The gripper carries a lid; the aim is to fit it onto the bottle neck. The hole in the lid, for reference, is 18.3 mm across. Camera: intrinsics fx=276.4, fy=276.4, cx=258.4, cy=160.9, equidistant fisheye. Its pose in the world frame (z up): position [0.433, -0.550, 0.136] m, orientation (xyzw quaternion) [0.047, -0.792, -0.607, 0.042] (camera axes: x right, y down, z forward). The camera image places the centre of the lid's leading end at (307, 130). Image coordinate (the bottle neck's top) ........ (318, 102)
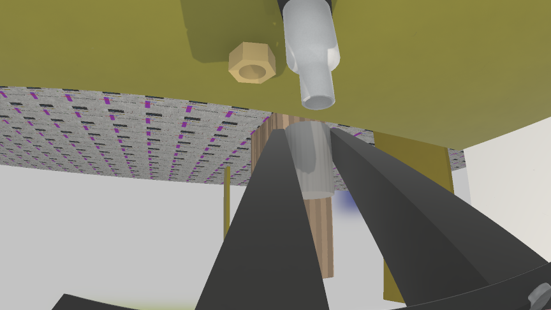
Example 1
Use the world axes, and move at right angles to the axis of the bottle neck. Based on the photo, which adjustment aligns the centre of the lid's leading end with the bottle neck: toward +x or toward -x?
-x

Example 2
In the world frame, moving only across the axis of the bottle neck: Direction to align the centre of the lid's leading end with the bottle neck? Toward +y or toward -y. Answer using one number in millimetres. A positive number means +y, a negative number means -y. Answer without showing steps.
-0.2

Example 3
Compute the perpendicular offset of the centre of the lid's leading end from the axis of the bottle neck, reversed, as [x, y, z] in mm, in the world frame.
[-7.2, -0.2, 0.0]

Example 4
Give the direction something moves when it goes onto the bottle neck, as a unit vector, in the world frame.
[0.00, 0.00, -1.00]

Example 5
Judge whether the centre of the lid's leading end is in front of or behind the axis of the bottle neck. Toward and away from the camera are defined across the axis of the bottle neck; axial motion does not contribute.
in front

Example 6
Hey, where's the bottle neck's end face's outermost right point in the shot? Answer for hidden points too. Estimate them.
(335, 101)

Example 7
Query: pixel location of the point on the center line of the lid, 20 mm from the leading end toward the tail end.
(309, 170)

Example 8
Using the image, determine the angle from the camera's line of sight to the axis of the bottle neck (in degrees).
63 deg

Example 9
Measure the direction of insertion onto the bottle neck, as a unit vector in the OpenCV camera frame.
[-0.01, -0.97, 0.26]

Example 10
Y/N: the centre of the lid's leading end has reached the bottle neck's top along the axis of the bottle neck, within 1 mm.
no

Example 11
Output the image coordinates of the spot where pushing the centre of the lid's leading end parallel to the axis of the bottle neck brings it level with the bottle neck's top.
(304, 102)
